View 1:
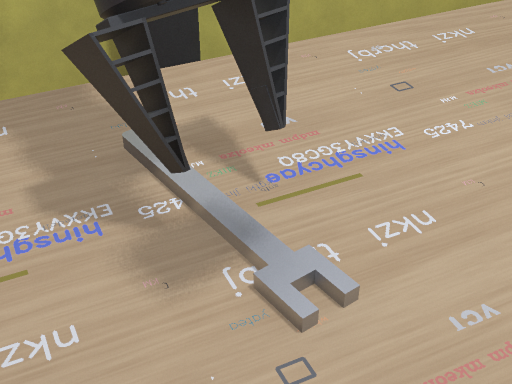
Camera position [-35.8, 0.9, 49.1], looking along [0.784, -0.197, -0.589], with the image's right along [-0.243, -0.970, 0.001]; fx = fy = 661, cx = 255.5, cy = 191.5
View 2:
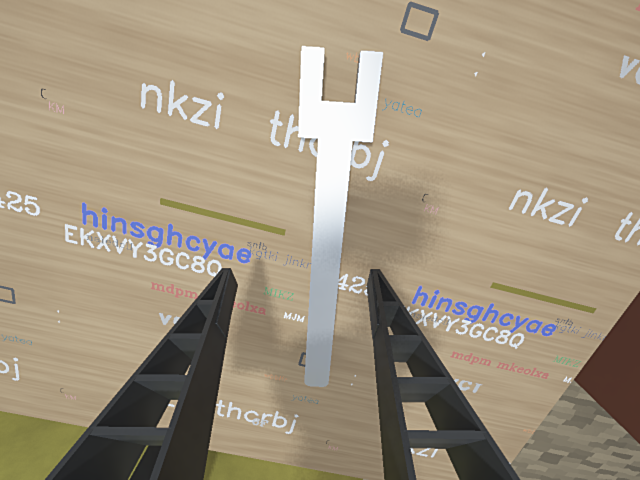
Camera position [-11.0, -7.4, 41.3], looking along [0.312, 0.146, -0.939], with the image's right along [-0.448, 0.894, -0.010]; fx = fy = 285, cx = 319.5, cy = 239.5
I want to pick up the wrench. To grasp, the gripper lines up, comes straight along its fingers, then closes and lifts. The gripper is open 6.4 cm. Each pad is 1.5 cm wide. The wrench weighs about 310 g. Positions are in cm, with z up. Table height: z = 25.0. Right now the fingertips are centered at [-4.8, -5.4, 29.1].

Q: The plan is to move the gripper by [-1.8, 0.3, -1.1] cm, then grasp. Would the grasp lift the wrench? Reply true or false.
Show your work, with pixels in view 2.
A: Open fingertips: [258, 240] and [387, 241]
Their height above the table: 3.0 cm
Way in: clear.
Between the pads: nothing. They close 1.9 cm short of it.
Answer: false

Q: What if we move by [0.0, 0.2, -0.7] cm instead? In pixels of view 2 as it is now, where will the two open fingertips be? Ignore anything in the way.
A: [243, 271] and [370, 272]
